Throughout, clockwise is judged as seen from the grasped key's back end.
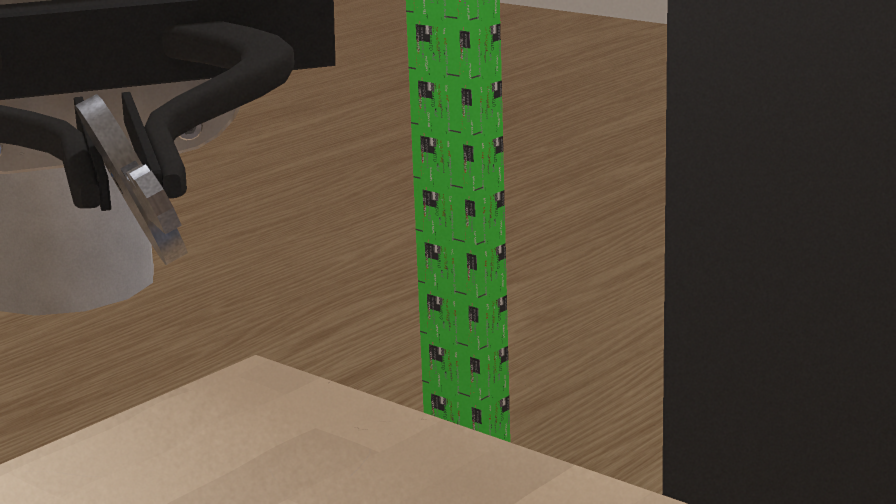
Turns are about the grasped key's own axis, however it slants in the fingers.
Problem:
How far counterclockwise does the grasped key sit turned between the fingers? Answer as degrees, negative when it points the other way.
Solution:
-22.1
